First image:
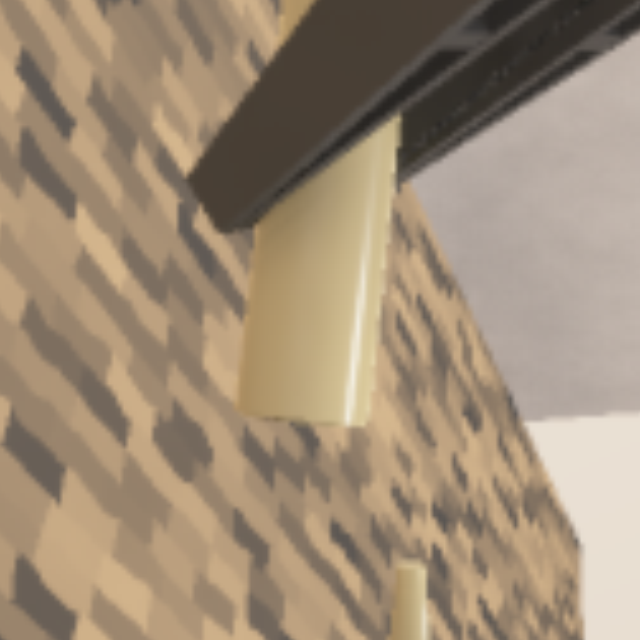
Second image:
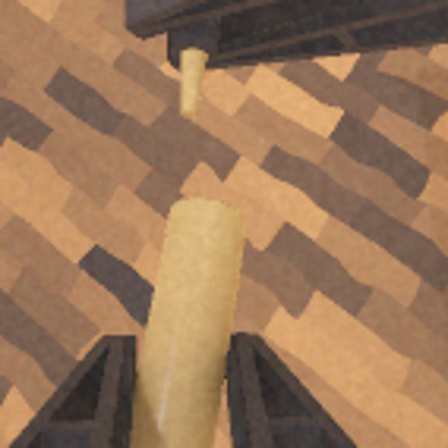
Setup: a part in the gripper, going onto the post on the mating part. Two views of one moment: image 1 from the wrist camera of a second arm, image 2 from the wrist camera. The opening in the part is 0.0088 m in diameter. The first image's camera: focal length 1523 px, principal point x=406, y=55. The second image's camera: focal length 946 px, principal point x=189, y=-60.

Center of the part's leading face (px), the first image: x=301, y=418
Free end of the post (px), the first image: x=411, y=564
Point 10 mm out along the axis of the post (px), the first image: x=413, y=444
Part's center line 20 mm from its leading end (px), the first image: x=327, y=186
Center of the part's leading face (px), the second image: x=209, y=213
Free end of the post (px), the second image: x=189, y=114
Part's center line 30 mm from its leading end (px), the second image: x=171, y=430
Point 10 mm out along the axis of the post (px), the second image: x=183, y=177
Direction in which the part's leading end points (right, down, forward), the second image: [0.18, -0.78, 0.60]
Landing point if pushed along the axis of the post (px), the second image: x=213, y=141
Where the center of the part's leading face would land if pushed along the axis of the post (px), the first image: x=297, y=558

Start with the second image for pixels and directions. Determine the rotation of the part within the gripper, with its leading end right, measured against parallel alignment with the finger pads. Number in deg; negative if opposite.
11.1

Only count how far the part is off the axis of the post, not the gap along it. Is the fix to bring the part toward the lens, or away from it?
Toward the lens, 8.9 mm.

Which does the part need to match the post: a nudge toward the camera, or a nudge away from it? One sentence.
It needs a nudge toward the camera.

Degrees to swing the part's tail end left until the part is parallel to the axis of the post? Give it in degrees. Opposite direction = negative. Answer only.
-6.0

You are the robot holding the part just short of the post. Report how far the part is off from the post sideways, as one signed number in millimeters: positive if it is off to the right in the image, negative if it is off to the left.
+4.1 mm

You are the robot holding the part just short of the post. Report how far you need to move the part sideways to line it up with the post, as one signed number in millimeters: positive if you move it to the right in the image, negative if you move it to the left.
-4.1 mm

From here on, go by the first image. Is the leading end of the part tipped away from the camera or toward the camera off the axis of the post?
Toward

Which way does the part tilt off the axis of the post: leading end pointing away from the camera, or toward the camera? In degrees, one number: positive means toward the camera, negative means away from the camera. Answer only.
4.1
